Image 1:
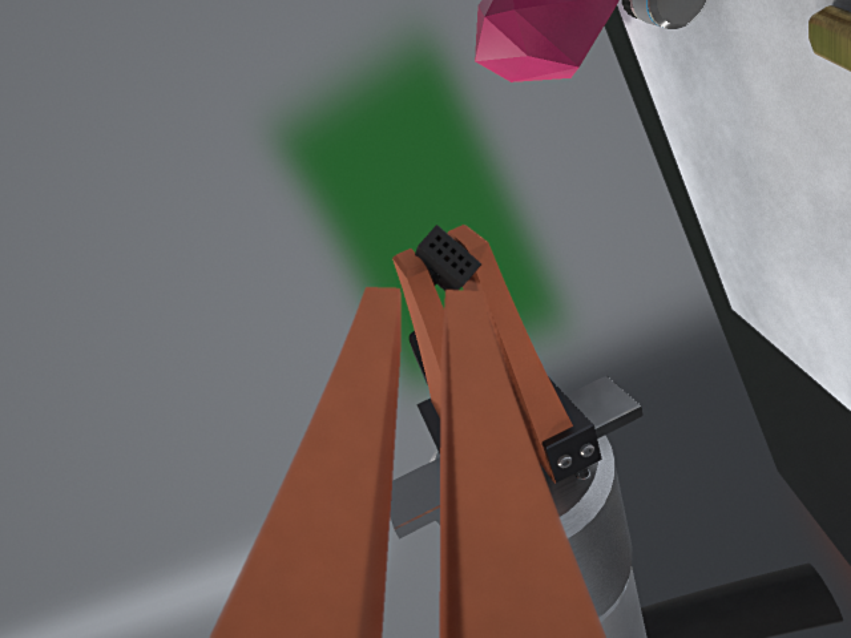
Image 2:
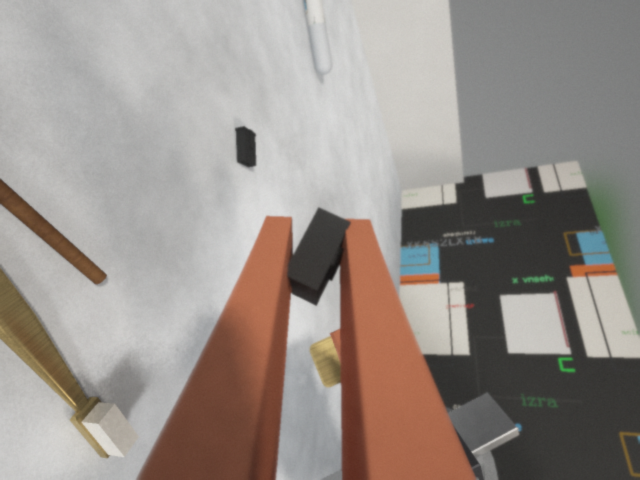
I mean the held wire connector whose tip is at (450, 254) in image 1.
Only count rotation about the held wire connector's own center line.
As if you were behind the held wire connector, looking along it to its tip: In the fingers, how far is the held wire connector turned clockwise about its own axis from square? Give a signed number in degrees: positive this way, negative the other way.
24

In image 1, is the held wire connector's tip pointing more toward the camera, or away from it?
toward

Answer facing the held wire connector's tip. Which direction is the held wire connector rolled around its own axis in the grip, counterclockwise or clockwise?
counterclockwise

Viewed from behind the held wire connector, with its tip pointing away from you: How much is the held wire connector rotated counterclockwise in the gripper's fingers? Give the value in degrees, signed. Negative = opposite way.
-24

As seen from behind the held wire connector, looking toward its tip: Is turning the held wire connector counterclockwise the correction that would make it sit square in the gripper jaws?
yes
